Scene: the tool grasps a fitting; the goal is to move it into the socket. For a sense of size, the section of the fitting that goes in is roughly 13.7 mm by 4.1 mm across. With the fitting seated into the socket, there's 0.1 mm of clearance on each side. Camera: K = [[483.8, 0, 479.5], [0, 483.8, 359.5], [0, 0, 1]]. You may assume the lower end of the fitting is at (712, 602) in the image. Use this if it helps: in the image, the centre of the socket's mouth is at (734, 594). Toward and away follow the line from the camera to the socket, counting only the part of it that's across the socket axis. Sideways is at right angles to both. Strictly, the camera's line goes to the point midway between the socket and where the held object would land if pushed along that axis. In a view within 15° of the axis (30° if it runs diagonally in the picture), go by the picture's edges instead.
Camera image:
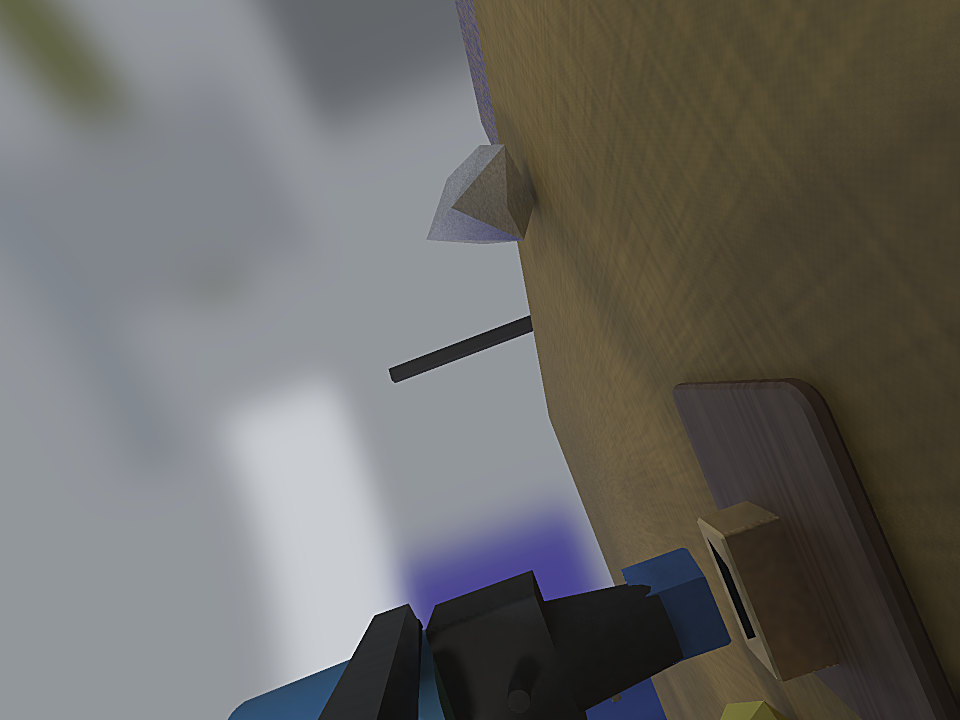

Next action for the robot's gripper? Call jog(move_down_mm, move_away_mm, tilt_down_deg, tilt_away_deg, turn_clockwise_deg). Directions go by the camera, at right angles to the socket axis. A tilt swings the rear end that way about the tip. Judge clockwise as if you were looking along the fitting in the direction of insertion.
jog(0.0, 0.0, -1, 0, 0)

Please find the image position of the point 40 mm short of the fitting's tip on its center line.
(426, 702)

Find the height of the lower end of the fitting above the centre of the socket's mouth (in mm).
3.0 mm

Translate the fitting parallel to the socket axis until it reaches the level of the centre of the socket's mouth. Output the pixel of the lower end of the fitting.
(734, 594)

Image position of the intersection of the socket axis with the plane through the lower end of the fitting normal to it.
(712, 602)

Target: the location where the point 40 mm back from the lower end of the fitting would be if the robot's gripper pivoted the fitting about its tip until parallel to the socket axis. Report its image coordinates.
(426, 698)
